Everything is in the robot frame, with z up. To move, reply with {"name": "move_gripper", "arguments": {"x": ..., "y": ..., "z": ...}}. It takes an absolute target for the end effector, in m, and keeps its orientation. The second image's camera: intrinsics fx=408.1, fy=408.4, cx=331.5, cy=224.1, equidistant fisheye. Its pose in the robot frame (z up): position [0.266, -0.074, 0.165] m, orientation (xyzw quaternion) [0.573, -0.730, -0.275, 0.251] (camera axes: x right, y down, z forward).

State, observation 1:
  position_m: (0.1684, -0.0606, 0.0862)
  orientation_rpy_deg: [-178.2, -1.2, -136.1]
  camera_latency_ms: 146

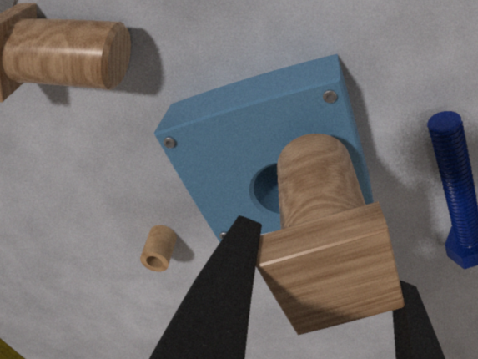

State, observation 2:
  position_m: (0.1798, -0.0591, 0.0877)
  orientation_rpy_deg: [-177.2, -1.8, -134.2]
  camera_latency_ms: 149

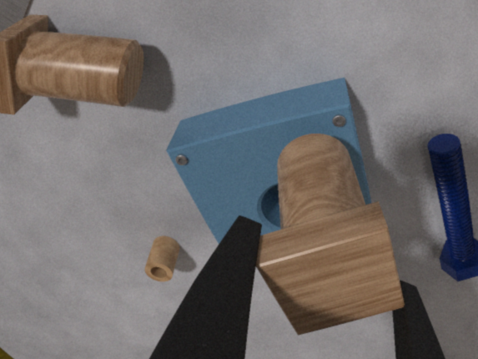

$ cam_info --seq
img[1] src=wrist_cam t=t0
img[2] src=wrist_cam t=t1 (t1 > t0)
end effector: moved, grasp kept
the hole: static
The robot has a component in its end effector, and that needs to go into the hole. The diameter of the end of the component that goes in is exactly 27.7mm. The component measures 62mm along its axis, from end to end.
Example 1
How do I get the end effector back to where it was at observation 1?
{"name": "move_gripper", "arguments": {"x": 0.1684, "y": -0.0606, "z": 0.0862}}
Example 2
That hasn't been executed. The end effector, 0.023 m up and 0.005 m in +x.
{"name": "move_gripper", "arguments": {"x": 0.1848, "y": -0.0591, "z": 0.1107}}
